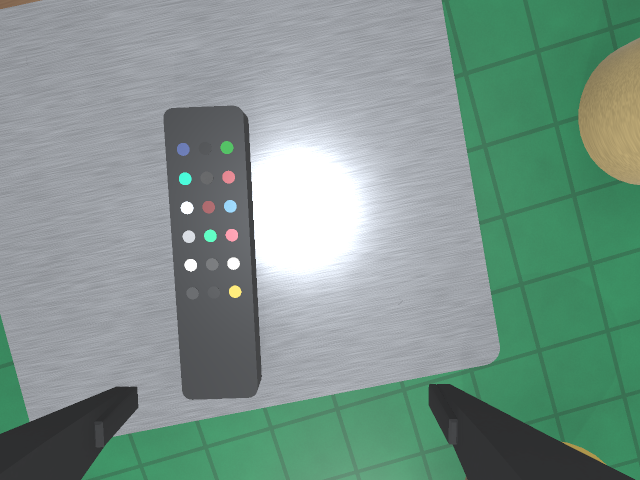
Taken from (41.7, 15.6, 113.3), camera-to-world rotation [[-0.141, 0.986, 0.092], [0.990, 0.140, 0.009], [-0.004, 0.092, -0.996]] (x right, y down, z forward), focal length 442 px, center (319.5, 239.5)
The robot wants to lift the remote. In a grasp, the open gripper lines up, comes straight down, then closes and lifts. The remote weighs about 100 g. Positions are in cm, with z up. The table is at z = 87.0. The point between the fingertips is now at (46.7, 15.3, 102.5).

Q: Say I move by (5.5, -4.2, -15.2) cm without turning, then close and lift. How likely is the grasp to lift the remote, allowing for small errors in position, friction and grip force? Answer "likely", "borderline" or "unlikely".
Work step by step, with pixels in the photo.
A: Open fingertips: (164, 362) and (284, 361)
Their height above the table: 0.3 cm
Way in: clear.
The fingers overlap it by 1.4 cm from their tips.
Width at the pads: 4.3 cm
Once gripped, the pads press on it head-on.
Weight: about 100 g
Center of mass: (215, 255), 6.6 cm horizontally from the middle of where it's gripped
The pads can hold that.
Answer: likely
